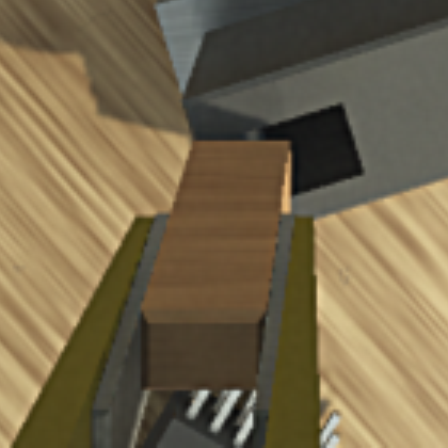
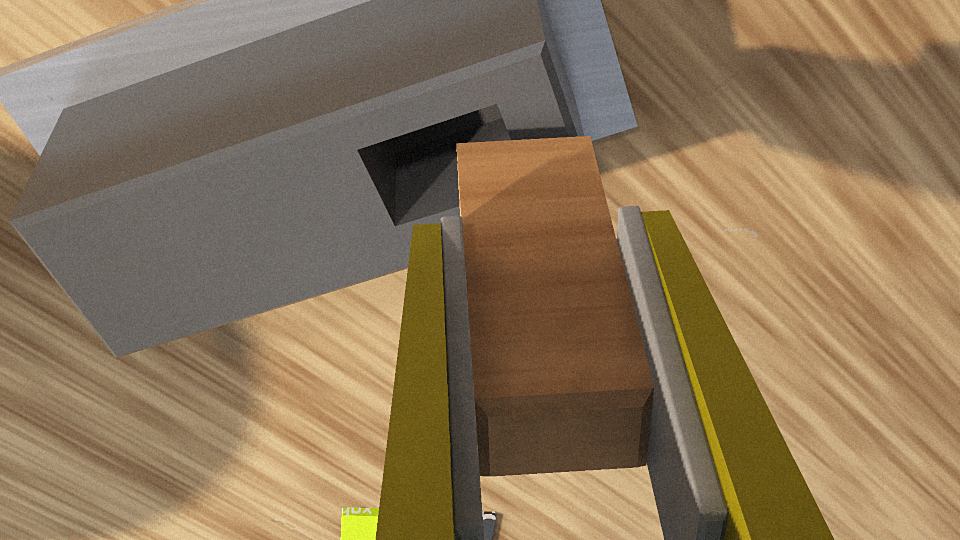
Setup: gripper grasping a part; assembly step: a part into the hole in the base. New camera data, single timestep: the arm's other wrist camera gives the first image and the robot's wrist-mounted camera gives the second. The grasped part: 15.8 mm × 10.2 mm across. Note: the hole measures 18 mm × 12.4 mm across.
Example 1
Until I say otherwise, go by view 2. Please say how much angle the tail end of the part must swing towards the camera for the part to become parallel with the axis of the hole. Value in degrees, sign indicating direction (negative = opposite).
0

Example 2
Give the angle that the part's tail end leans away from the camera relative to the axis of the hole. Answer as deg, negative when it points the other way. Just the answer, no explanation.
0

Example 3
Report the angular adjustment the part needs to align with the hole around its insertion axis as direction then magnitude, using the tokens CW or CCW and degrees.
CCW 17

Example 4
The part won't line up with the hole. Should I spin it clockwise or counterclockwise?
Spin it 17° counterclockwise.

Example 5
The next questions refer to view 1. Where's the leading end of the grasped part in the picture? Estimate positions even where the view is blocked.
[242, 168]

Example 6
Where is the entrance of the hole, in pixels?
[301, 154]

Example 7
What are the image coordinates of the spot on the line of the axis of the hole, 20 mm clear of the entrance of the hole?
[293, 224]

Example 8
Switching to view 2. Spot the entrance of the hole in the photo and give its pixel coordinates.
[444, 167]

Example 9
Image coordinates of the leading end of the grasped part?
[522, 170]

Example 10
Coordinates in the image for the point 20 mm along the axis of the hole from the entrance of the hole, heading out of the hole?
[449, 267]

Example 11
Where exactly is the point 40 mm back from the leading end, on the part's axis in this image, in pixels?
[559, 408]

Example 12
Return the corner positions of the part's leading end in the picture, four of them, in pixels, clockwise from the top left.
[465, 145], [579, 139], [577, 194], [468, 200]

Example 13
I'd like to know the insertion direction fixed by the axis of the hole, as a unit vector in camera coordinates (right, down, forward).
[-0.05, -0.62, 0.78]

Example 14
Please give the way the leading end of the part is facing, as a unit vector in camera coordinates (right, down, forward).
[-0.05, -0.62, 0.78]

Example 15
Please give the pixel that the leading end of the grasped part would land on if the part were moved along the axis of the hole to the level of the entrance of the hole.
[520, 157]

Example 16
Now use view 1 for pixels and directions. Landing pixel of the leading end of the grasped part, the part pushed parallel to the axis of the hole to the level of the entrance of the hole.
[244, 159]
